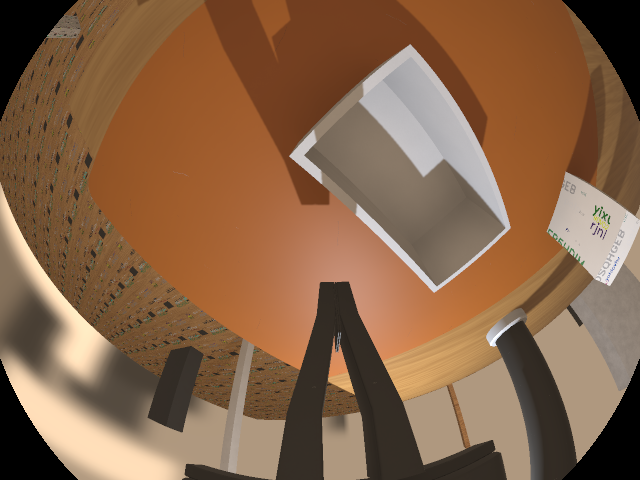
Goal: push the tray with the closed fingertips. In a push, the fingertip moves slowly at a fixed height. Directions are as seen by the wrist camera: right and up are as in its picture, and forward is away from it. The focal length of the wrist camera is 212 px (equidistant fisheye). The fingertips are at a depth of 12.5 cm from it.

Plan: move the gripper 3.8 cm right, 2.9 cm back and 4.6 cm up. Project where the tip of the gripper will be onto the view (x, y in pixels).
(415, 213)

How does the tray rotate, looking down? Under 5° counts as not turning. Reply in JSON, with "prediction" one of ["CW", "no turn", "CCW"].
{"prediction": "no turn"}

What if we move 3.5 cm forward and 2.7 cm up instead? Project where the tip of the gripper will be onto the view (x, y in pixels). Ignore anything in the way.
(331, 247)

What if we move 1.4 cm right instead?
(356, 293)

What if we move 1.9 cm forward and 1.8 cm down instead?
(331, 311)

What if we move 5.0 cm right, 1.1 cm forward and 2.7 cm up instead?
(405, 248)

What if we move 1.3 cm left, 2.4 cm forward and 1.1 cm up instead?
(313, 271)

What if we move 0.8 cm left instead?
(319, 294)
